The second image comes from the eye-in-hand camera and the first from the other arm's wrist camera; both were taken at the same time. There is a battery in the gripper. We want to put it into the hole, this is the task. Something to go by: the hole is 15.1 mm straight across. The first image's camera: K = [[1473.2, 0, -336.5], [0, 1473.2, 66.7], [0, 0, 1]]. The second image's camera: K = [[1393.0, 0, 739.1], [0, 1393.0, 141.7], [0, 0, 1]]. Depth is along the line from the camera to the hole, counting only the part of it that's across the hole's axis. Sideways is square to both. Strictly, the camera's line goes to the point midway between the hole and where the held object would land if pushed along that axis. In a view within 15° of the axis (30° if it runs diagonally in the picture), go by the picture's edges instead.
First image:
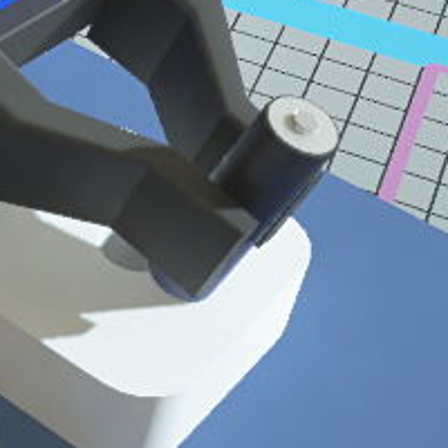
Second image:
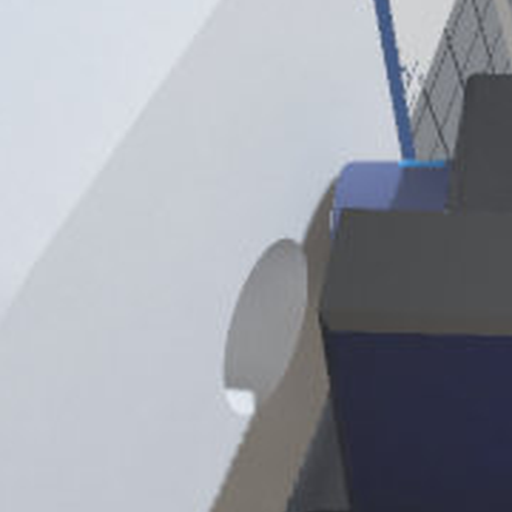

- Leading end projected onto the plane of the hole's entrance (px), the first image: (178, 279)
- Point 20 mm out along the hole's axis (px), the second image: (494, 374)

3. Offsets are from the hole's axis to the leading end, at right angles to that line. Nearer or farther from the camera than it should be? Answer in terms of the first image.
nearer
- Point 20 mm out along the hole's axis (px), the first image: (152, 176)
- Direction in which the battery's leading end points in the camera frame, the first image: [-0.18, 0.64, 0.75]
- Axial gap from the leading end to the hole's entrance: 1.9 mm
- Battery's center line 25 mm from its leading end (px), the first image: (237, 203)
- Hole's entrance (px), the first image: (134, 246)

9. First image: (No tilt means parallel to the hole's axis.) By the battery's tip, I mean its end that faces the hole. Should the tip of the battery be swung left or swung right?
It should be swung right.

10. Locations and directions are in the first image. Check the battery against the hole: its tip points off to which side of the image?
Left
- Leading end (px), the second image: (346, 239)

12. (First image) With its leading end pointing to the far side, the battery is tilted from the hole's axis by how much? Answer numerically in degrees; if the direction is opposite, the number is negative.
5

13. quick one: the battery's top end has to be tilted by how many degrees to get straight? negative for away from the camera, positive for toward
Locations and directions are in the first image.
-5°
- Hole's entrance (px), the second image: (268, 325)
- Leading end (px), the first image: (180, 273)
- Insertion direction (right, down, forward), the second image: [-0.98, -0.19, 0.10]
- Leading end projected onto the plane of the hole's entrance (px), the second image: (326, 235)
